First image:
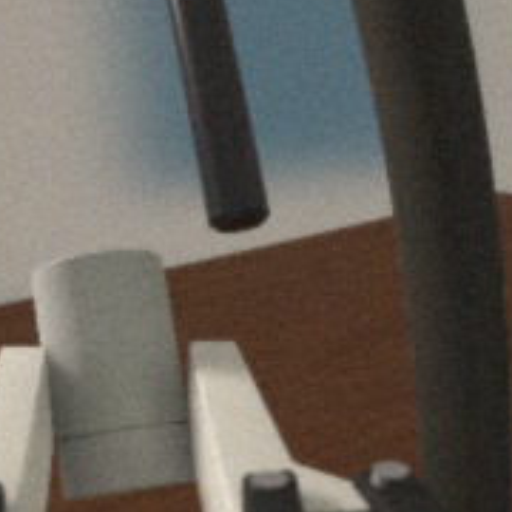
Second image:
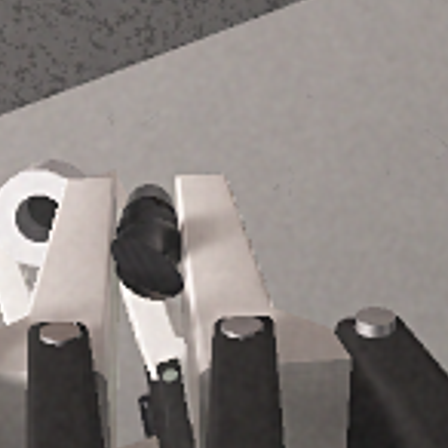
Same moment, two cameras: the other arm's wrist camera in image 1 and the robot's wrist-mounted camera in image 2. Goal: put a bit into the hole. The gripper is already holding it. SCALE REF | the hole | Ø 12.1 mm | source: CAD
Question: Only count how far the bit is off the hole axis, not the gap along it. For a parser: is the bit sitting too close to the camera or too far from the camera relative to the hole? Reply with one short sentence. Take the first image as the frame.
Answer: It is too close to the camera.
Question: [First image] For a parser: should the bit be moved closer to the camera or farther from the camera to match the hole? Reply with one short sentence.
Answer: It should be moved farther from the camera.
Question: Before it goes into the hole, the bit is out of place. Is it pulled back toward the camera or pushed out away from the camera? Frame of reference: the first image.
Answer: Pulled back
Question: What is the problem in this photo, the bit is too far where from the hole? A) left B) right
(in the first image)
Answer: B
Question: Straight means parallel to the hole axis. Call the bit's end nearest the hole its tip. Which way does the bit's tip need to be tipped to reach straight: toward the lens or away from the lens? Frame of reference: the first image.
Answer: Away from the lens, by 2°.
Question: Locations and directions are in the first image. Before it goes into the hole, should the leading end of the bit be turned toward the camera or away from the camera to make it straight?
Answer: away
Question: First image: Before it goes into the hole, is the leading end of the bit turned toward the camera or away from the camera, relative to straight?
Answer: toward
